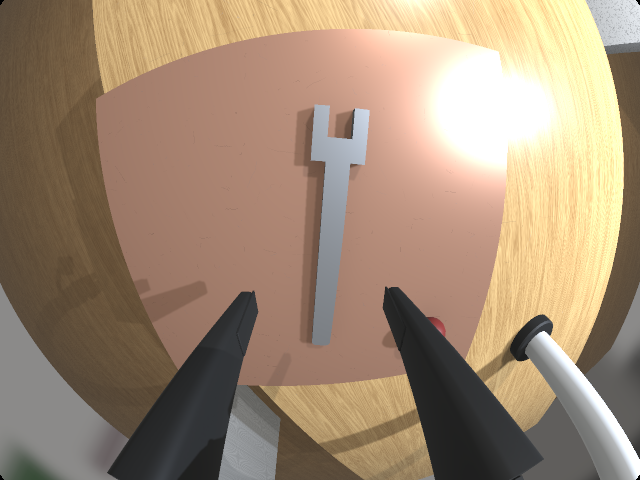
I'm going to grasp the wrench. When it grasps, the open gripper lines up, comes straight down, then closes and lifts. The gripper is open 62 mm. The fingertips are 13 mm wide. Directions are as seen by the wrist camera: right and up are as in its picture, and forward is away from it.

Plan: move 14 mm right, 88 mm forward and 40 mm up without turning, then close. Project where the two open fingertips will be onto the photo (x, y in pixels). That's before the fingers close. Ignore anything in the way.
(300, 227) and (374, 225)

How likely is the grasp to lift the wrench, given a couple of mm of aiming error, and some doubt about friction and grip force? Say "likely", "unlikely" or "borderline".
unlikely
